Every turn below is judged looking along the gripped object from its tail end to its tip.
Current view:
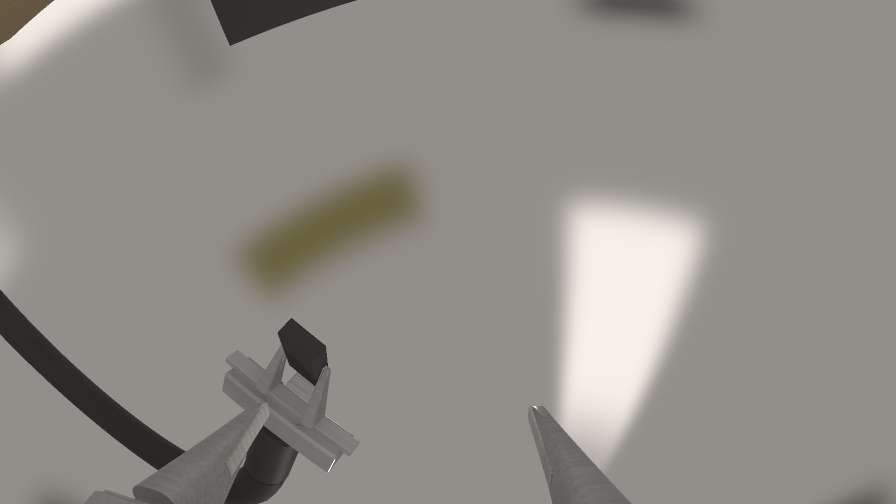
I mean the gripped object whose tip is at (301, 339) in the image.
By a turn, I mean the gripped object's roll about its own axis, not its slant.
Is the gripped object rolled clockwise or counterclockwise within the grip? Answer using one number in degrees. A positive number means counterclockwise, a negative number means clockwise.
3
